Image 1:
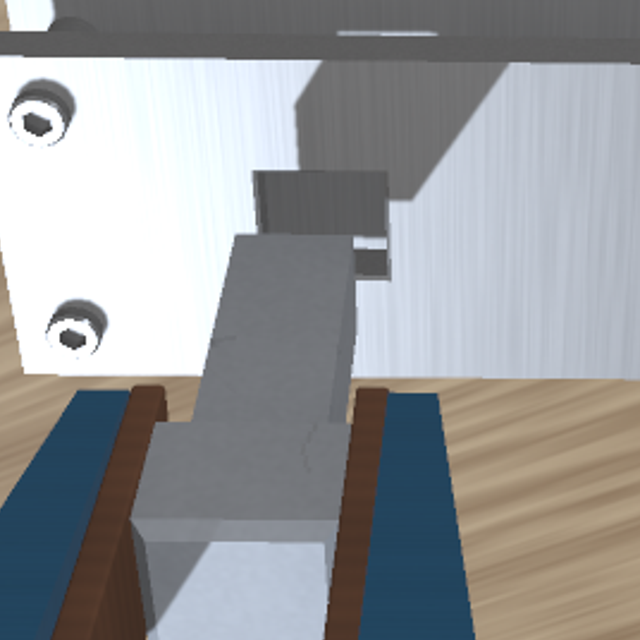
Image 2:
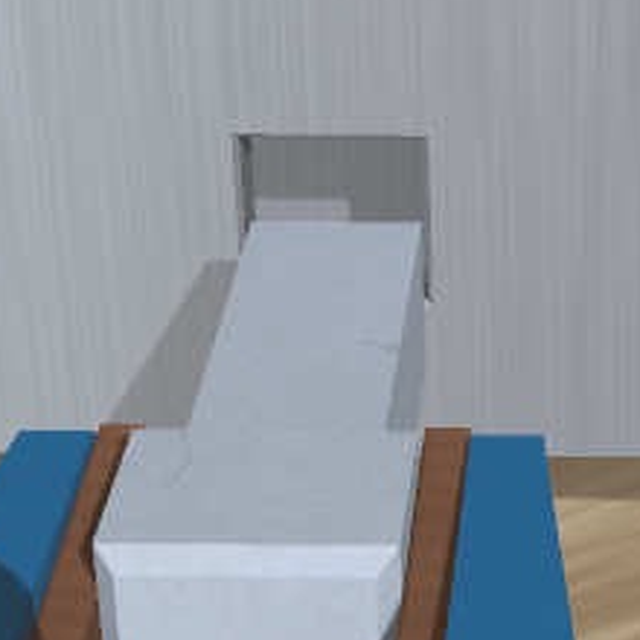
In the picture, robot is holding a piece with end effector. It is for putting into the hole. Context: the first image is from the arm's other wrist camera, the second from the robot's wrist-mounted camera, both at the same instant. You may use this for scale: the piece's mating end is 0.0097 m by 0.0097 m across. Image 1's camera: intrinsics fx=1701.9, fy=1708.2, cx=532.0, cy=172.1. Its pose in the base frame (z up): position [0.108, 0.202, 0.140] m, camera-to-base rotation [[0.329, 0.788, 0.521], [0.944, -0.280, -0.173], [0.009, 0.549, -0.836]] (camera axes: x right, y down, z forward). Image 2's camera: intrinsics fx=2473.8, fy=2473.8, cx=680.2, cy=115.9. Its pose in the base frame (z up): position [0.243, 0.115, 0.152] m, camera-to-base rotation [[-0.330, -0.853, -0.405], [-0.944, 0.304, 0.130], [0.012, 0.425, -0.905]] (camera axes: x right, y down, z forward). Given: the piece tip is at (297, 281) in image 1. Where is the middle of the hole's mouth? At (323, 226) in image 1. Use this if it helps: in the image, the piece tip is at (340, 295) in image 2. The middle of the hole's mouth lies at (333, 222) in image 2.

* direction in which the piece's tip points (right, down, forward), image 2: [-0.01, -0.43, 0.91]
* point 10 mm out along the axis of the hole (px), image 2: (313, 302)
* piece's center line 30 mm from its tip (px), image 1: (251, 543)
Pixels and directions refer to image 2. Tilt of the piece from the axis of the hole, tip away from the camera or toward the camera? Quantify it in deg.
0°
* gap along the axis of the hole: 8.5 mm
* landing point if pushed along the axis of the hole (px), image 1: (307, 223)
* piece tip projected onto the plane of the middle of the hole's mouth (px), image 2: (356, 227)
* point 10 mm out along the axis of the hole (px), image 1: (311, 296)
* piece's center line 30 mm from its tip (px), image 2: (268, 608)
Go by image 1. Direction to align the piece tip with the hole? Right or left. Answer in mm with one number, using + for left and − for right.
-1.4
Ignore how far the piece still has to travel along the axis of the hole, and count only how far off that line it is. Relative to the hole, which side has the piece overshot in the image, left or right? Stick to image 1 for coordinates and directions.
Left
